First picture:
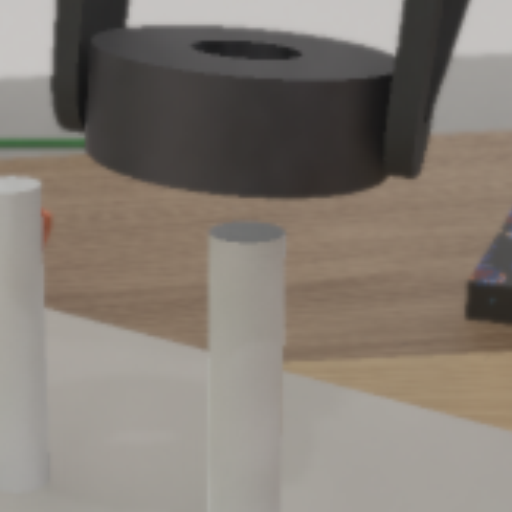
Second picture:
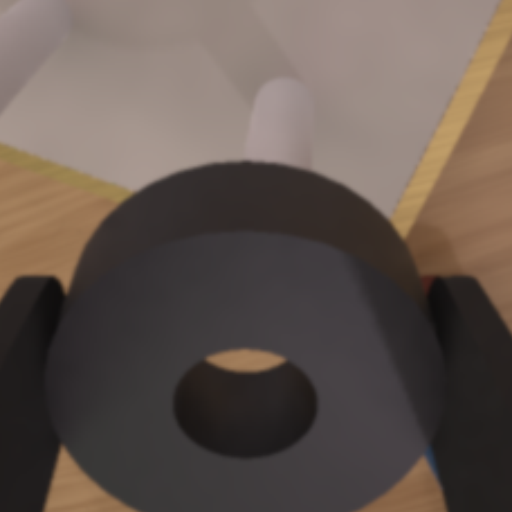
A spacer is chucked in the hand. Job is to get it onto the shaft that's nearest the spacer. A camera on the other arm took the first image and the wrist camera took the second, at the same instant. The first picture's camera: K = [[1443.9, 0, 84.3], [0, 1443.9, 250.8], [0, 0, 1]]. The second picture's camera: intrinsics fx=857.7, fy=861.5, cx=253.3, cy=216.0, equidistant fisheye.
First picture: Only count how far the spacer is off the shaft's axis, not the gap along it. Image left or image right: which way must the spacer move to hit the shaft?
Image right
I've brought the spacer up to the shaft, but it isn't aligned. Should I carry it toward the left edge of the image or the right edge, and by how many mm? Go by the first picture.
The right edge, 2 mm
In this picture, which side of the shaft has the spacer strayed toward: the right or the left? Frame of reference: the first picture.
It has strayed toward the left.
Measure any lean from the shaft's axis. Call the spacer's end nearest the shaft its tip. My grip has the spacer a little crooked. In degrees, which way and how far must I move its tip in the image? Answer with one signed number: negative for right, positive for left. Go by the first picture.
-5°
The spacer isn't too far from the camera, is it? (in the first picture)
No, it isn't.
